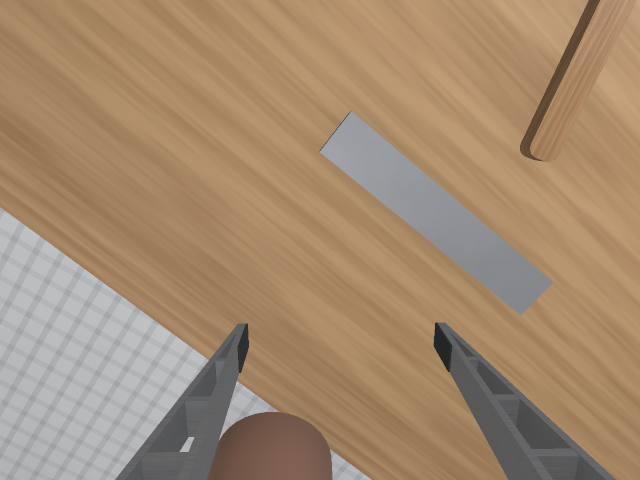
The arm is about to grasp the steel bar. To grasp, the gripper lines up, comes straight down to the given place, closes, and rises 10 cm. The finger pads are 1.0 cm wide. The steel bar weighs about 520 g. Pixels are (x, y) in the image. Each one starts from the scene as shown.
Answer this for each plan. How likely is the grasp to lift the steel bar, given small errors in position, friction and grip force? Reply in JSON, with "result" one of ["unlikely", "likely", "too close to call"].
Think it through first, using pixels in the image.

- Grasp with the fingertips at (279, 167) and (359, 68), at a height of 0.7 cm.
Way in: clear.
Between the pads: nothing. They close 0.6 cm to the side of it.
Answer: {"result": "unlikely"}

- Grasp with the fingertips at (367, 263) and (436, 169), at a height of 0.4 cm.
Way in: clear.
The fingers overlap it by 1.1 cm from their tips.
Width at the pads: 2.7 cm
Once gripped, the pads press on it head-on.
Weight: about 520 g
Center of mass: (438, 217), 1.8 cm horizontally from the middle of where it's gripped
The pads can hold that.
Answer: {"result": "likely"}

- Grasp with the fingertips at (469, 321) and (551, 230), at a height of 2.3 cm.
Way in: clear.
Between the pads: nothing. They close 0.8 cm short of it.
Answer: {"result": "unlikely"}

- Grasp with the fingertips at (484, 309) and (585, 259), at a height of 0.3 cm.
Way in: clear.
The fingers overlap it by 1.2 cm from their tips.
They meet a corner or a slope.
That's too steep for friction to hold.
Answer: {"result": "unlikely"}

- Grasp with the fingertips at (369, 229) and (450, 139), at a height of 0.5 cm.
Way in: clear.
The fingers overlap it by 1.0 cm from their tips.
Width at the pads: 2.7 cm
Once gripped, the pads press on it head-on.
Weight: about 520 g
Center of mass: (438, 217), 2.6 cm horizontally from the middle of where it's gripped
The pads can hold that.
Answer: {"result": "likely"}
